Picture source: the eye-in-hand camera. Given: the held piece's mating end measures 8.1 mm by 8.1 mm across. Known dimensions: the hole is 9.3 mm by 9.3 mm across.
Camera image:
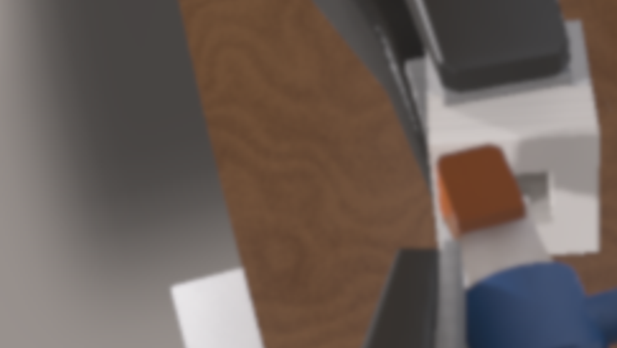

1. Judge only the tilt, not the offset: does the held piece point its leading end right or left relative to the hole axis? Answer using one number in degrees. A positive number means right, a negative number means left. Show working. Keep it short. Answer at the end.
Leading end at (465, 165)
20 mm back along its center line: (515, 294)
If it were straight, that would be at (473, 290)
The difference has a component of 42.3 px right
At about 9.12 px/mm, that's 42.3 / 9.12 = 4.6 mm
Its tail end leans asin(4.6 / 20) = 13° that way, so its leading end points left
Answer: -13
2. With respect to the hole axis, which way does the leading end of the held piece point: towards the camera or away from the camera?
Towards
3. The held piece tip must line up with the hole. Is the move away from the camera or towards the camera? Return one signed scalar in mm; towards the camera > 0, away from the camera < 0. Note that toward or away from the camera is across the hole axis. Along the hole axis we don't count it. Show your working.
Leading end at (465, 165), hole at (516, 200)
Gap along the axis ≈ 4.3 mm
Pushed straight in, it lands at (464, 141)
Its miss has a component of 62.5 px towards the camera
Scale that way ≈ 5.89 px/mm
Offset = 62.5 / 5.89 = 10.6 mm
Answer: -10.6
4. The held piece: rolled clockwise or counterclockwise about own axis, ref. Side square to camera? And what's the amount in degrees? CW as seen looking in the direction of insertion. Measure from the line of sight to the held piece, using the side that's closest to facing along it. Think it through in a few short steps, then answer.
Across its leading end, its midline runs from (440, 171) to (489, 160)
Square to the camera, that would run from (441, 175) to (489, 156)
So it's rolled about 12° clockwise
Answer: Clockwise, 12 deg
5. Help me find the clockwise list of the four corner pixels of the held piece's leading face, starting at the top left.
(439, 154), (489, 142), (490, 176), (442, 188)
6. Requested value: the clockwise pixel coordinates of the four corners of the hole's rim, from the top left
(478, 176), (552, 171), (553, 223), (482, 228)
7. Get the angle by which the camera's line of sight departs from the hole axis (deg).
44 deg
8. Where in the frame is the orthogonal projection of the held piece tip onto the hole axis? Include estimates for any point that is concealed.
(519, 224)
